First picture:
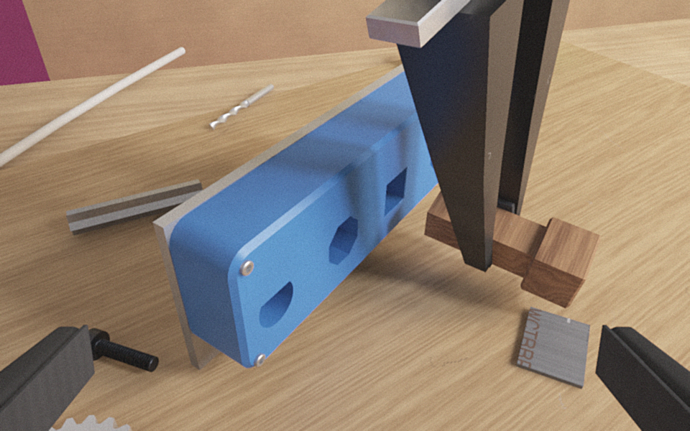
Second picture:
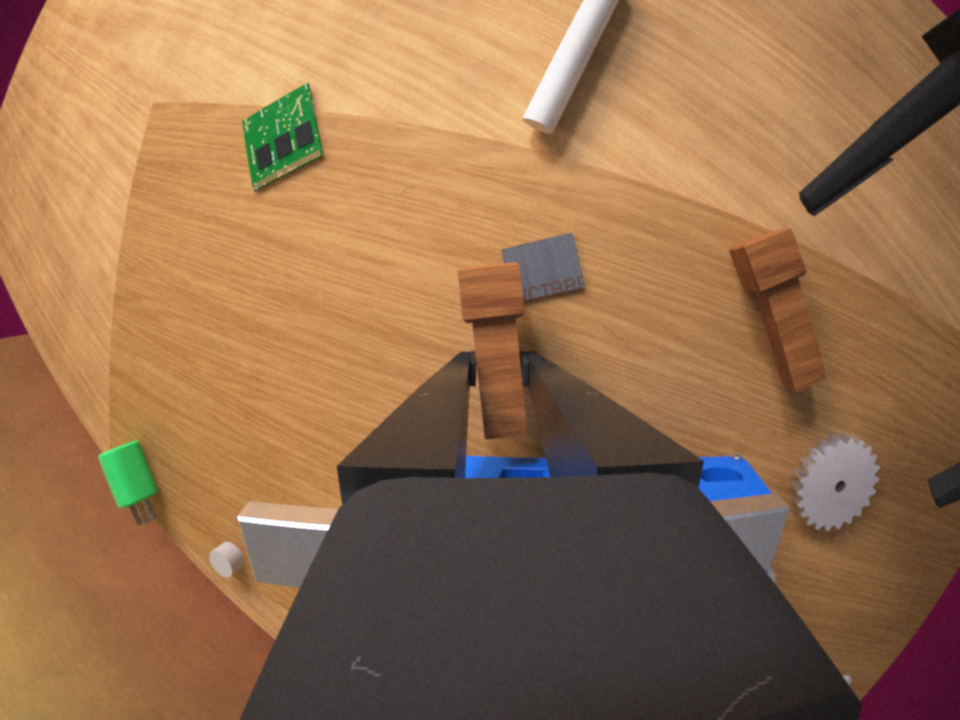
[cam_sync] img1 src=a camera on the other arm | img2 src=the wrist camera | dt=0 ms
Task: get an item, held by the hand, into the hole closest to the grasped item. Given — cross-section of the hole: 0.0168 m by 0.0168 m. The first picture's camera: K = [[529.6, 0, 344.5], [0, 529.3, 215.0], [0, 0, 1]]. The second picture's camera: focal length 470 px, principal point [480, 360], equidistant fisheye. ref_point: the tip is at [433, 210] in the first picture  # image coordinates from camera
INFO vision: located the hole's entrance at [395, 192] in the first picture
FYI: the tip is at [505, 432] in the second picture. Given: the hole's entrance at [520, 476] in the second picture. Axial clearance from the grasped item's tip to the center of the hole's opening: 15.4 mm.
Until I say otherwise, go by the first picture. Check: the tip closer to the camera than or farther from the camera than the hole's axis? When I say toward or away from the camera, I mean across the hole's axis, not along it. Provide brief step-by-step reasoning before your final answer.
The first picture: tip at [433, 210], hole at [395, 192]
The second picture: tip at [505, 432], hole at [520, 476]
Let g be the gap along the axis, d the offset away from the first picture's camera, and s the offset downward in the first picture
s ≈ 1.3 mm
In the first picture it looks 18.1 mm out along the axis: 0.93 g + 0.37 d = 18.1
In the second picture it looks -5.7 mm across the axis (right is positive): -0.66 d + 0.75 s = -5.7
Solving: g = 15.4 mm, d = 10.1 mm
So: Farther
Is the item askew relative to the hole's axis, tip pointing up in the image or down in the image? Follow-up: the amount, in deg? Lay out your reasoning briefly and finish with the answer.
Tip at [433, 210]
50 mm back along its center line: [547, 258]
If it were straight, that would be at [548, 256]
The difference has a component of 1.9 px down in the image
At about 2.53 px/mm, that's 1.9 / 2.53 = 0.8 mm
Its back end leans asin(0.8 / 50) = 1° that way, so its tip points up in the image
So: 1° up
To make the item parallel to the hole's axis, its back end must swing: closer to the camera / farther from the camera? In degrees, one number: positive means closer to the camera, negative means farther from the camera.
+6
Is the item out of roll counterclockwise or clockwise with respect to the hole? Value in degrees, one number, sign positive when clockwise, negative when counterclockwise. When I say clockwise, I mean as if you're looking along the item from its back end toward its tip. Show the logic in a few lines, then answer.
Across its tip, its midline runs from [425, 223] to [441, 198]
Matched to the hole, that would run from [426, 220] to [440, 201]
So it's rolled about 14° counterclockwise
So: -14
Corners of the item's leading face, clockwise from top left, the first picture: [443, 186], [439, 209], [424, 234], [427, 212]
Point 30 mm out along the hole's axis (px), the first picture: [460, 217]
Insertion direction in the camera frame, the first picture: [-0.82, -0.36, 0.44]
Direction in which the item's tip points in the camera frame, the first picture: [-0.86, -0.38, 0.34]
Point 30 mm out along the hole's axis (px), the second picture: [518, 402]
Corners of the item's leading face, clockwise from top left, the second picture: [484, 430], [523, 426], [527, 435], [484, 439]
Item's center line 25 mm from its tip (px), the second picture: [498, 370]
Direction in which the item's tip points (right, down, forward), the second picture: [0.11, 0.99, 0.06]
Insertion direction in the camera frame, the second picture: [0.05, 0.99, 0.15]
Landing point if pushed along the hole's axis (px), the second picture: [506, 468]
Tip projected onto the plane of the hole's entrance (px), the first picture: [402, 198]
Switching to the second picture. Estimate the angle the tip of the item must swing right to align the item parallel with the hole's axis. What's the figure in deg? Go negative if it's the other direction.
-3
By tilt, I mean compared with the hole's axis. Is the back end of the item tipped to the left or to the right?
left
